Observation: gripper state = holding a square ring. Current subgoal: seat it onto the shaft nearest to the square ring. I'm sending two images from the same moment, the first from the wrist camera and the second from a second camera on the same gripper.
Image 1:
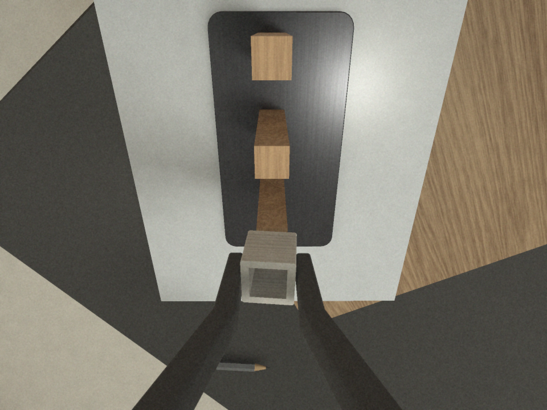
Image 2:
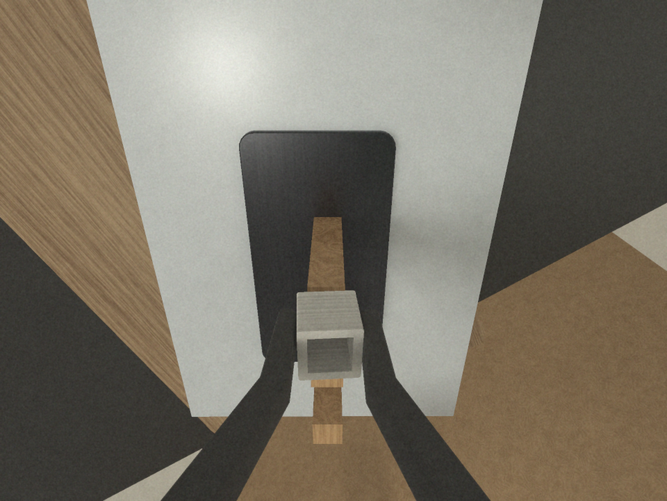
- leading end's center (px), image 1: (272, 250)
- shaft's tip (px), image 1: (272, 241)
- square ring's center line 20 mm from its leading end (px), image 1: (268, 281)
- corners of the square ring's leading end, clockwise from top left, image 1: (248, 229), (296, 232), (294, 270), (249, 268)
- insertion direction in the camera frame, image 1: [0.00, -0.48, 0.88]
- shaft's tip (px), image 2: (326, 302)
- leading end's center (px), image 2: (326, 314)
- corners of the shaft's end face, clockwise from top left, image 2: (307, 286), (344, 286), (344, 316), (308, 317)
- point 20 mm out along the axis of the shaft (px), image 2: (325, 337)
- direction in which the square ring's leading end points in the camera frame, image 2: [-0.08, -0.49, 0.87]
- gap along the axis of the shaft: 7.5 mm
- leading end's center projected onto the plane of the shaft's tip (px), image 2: (326, 302)
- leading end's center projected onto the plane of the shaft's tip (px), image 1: (272, 241)
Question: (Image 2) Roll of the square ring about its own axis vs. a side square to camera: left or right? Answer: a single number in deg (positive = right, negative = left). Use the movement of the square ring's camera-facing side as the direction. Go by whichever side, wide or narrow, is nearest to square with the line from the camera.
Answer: 4.8
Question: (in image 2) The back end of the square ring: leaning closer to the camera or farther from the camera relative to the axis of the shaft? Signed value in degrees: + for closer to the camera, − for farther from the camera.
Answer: -0.3
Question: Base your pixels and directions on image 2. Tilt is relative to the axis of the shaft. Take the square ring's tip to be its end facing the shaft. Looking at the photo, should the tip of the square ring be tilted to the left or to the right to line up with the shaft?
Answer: To the right.
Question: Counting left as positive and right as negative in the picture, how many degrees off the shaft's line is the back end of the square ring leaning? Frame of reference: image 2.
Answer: -4.3°
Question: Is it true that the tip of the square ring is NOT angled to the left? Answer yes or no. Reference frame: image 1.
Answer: yes
